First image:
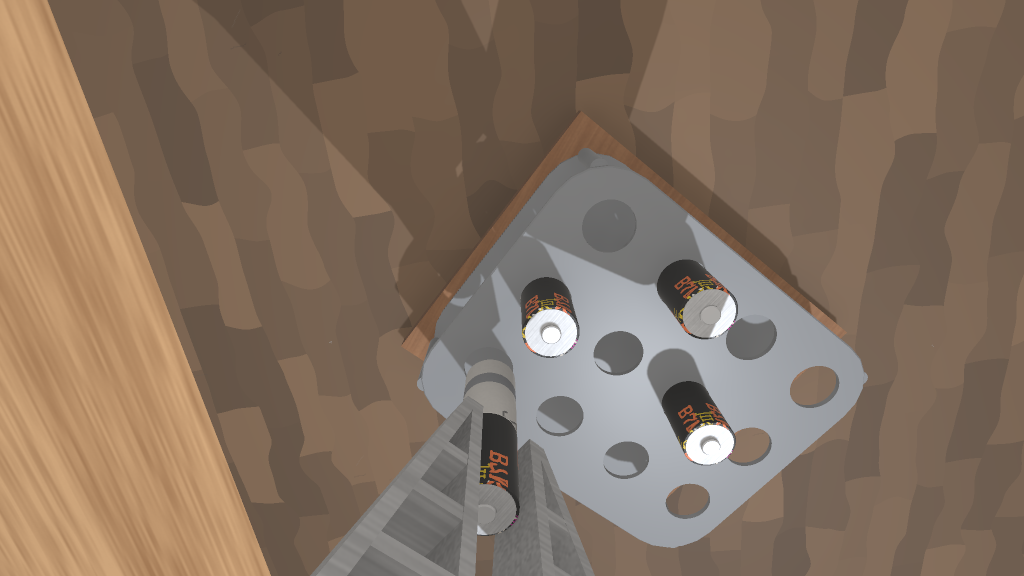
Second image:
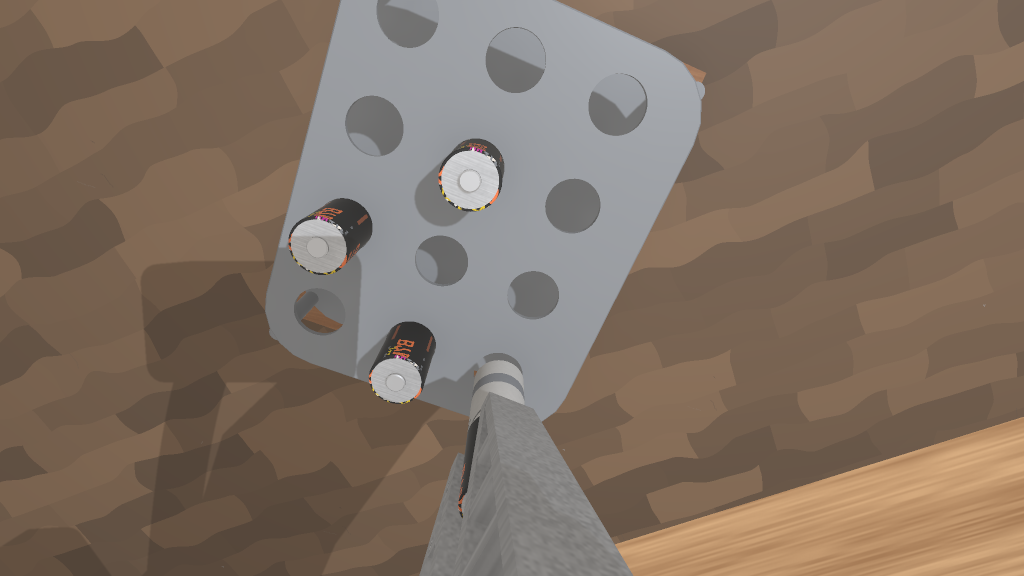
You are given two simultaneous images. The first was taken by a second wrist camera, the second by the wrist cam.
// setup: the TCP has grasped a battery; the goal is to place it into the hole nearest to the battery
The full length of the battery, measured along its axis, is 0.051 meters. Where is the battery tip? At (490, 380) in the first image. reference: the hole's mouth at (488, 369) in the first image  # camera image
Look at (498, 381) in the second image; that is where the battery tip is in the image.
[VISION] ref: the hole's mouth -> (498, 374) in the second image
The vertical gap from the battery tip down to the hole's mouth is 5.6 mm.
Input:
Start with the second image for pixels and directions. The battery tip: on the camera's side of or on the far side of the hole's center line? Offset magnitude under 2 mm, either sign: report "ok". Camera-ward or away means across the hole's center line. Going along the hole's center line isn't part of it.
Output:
ok
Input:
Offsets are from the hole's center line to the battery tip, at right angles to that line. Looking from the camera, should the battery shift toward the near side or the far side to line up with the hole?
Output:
Far side
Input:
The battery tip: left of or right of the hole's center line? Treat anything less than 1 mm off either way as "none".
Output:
none
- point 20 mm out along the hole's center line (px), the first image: (485, 406)
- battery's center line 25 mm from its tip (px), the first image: (488, 433)
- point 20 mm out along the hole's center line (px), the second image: (496, 412)
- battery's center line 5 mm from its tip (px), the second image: (498, 390)
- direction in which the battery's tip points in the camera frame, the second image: [0.00, -0.34, 0.94]
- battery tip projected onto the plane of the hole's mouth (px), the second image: (499, 371)
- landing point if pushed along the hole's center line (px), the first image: (491, 371)
